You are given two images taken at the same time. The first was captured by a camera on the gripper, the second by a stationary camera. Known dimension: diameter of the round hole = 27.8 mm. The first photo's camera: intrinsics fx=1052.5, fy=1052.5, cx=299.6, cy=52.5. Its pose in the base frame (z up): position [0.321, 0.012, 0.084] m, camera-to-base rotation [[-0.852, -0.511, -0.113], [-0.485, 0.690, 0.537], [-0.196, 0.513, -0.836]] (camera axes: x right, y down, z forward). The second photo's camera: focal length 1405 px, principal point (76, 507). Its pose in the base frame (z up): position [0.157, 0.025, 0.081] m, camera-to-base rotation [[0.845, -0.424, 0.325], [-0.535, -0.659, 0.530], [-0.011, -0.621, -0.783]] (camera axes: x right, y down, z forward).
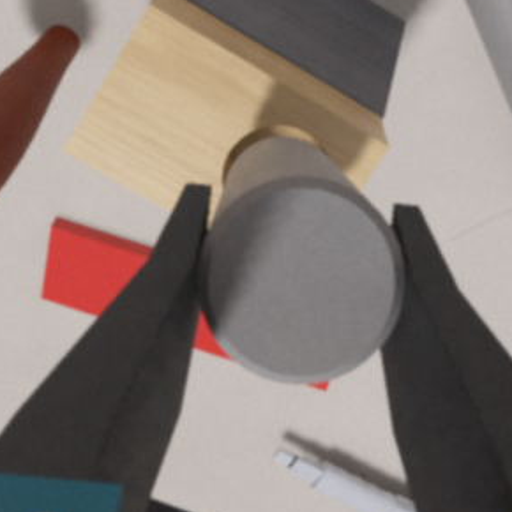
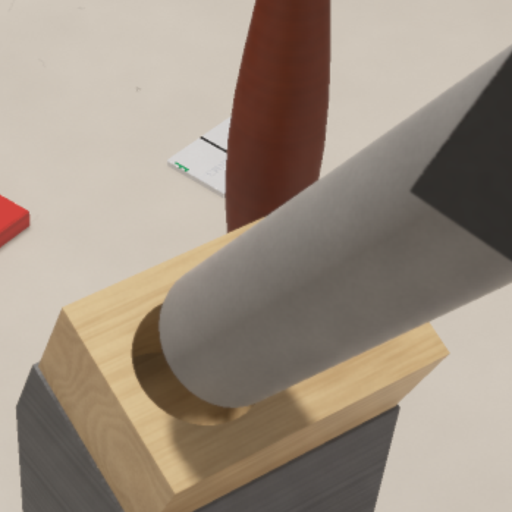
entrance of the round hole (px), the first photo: (277, 178)
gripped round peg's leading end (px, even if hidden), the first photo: (283, 193)
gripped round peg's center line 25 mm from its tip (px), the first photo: (285, 206)
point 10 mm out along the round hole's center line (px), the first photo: (276, 192)
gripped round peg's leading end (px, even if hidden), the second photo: (221, 338)
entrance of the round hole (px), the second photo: (200, 359)
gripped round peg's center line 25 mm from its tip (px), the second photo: (291, 297)
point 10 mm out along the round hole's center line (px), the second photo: (214, 337)
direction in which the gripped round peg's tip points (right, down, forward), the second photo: [-0.38, 0.17, 0.91]
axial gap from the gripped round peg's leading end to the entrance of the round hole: 14 mm
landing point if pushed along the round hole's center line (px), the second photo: (201, 368)
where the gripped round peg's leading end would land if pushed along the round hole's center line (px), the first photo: (283, 174)

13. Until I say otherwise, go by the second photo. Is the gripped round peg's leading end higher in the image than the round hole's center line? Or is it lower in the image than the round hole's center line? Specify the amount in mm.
2 mm lower

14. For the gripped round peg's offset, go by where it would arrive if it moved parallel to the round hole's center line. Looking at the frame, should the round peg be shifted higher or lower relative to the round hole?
Higher

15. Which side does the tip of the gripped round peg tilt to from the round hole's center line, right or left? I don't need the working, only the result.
left

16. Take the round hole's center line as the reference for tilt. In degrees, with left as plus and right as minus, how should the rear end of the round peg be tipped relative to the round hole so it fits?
+11°

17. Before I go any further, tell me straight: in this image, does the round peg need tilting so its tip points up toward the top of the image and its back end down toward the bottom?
No

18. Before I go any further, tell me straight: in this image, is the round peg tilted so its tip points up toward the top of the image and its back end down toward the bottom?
Yes
